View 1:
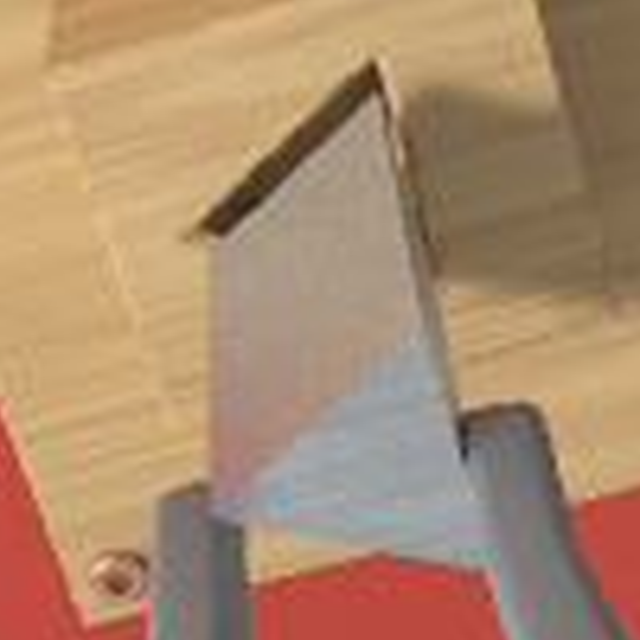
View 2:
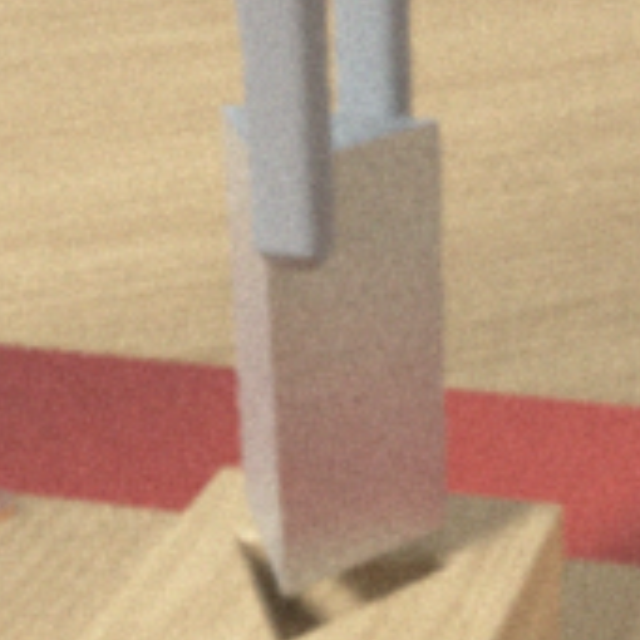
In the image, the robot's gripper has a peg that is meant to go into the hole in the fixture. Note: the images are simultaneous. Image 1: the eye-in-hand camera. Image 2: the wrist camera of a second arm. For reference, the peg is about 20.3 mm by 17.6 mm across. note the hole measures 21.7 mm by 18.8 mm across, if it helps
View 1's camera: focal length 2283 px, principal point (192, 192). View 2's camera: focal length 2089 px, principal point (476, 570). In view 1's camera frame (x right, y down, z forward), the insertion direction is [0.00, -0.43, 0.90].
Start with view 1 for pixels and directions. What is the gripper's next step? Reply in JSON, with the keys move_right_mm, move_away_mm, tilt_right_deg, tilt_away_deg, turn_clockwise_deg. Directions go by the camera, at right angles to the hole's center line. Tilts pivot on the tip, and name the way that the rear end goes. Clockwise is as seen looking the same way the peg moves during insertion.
{"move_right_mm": 0.0, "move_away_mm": 0.0, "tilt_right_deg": 0, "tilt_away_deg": 0, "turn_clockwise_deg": 0}
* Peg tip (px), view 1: (341, 218)
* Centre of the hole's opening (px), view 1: (339, 198)
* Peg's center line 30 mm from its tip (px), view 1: (366, 405)
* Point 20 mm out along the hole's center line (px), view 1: (354, 311)
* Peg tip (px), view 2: (326, 538)
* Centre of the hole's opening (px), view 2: (327, 574)
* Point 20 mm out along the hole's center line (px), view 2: (318, 380)
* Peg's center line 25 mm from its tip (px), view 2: (314, 288)
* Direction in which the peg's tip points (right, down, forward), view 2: [0.01, 0.88, 0.47]
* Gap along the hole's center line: 3.8 mm
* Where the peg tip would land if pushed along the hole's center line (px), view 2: (327, 574)
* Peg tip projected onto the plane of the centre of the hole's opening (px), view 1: (339, 198)
